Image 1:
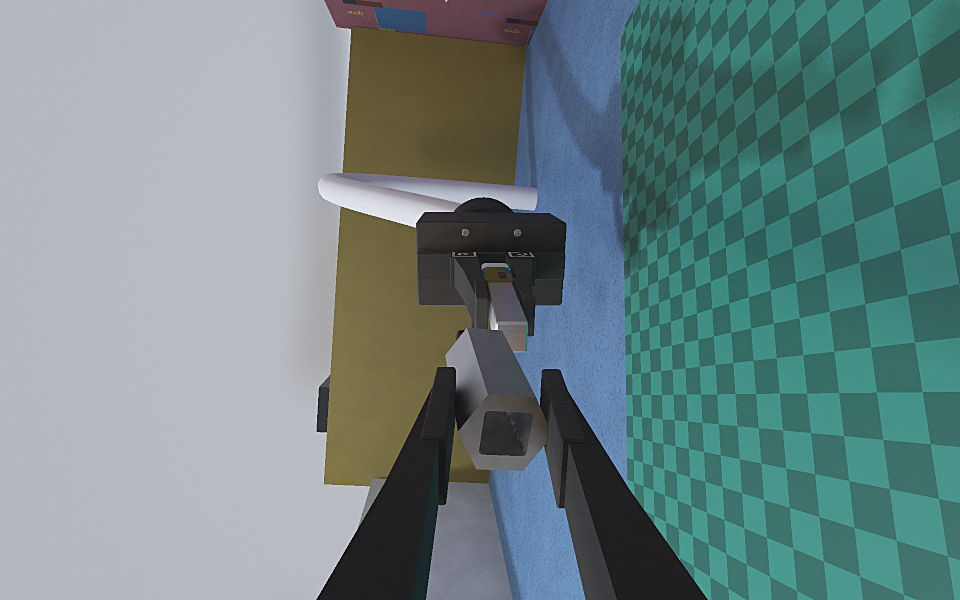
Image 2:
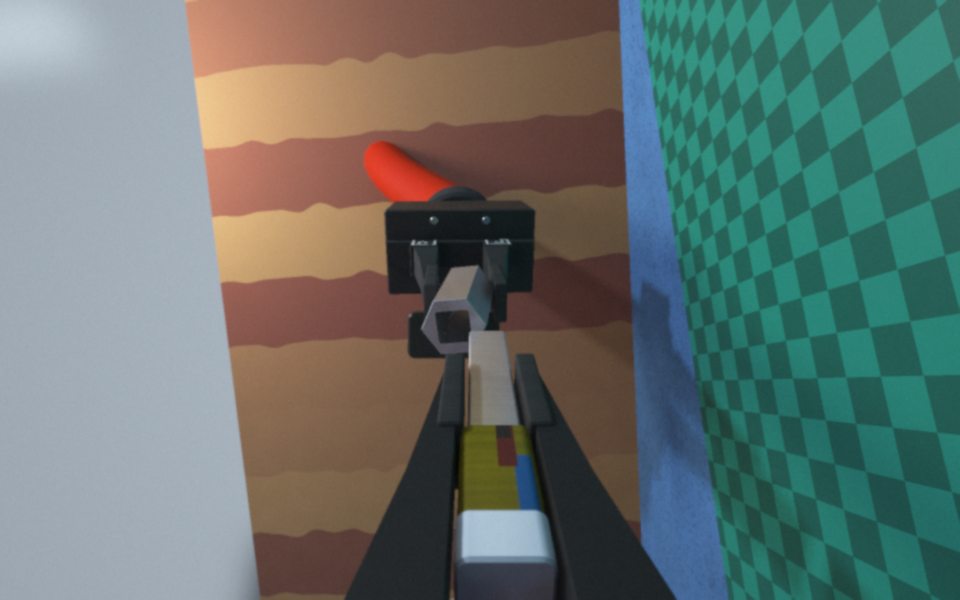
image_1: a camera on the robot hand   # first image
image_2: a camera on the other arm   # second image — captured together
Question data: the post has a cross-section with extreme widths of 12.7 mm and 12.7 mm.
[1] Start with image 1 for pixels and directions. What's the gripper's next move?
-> Tilt the held part's tail end 6° left, pivoting on its leading end. Turn it 7° counterclockwise, as seen from its tail end. Move the held part 13 mm right and 1 mm to the near side. Then guide it straight on.
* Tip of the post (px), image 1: (511, 338)
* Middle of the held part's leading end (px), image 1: (480, 357)
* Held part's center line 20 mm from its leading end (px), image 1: (488, 382)
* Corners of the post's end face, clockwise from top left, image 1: (497, 324), (526, 324), (524, 351), (497, 351)
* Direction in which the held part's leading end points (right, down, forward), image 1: [-0.12, -0.27, 0.95]
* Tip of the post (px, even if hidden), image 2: (486, 346)
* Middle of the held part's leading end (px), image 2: (453, 326)
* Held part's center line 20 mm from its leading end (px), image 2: (460, 309)
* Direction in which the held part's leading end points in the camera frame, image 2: [-0.10, 0.30, -0.95]
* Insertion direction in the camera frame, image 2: [0.00, 0.29, -0.96]
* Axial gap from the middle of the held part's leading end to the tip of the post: 12 mm
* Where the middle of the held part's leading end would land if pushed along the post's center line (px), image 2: (452, 338)
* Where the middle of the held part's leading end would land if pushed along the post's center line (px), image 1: (479, 345)
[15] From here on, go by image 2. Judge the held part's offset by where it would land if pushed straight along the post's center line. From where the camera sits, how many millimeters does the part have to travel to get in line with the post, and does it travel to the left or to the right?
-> 12 mm, to the right
